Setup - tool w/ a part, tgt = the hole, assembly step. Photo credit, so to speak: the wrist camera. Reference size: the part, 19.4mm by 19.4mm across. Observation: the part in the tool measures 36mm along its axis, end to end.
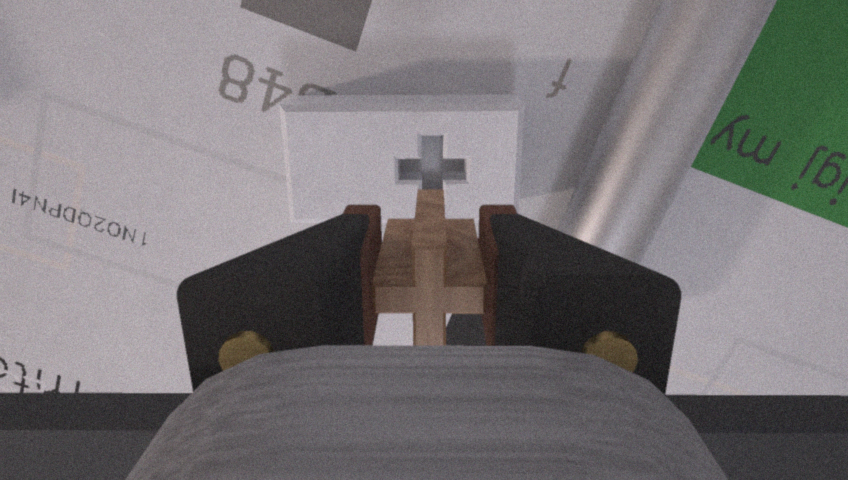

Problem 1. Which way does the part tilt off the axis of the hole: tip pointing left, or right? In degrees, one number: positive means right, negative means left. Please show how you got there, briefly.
Tip at [430, 229]
30 mm back along its center line: [429, 285]
If it were straight, that would be at [430, 285]
The difference has a component of 0.7 px left
At about 5.58 px/mm, that's 0.7 / 5.58 = 0.1 mm
Its back end leans asin(0.1 / 30) = 0° that way
Final answer: 0

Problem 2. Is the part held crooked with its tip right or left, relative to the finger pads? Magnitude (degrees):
0 deg

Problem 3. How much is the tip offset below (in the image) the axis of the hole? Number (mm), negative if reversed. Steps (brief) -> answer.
Tip at [430, 229], hole at [432, 170]
Gap along the axis ≈ 40.2 mm
Pushed straight in, it lands at [431, 184]
Its miss has a component of 14.3 px down in the image
Scale that way ≈ 3.33 px/mm
Offset = 14.3 / 3.33 = 4.3 mm
Final answer: 4.3

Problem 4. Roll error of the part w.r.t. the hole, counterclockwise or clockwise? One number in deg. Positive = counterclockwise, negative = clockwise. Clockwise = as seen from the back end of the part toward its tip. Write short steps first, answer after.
Across its tip, its midline runs from [390, 229] to [470, 229]
Matched to the hole, that would run from [390, 229] to [470, 229]
So it's rolled about 0°
Final answer: 0

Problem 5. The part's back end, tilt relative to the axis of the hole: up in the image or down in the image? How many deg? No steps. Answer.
0 deg

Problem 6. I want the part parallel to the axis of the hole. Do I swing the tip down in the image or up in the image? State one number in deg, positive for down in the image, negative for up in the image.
0

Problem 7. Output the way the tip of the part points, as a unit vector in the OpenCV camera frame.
[0.02, -0.35, 0.94]
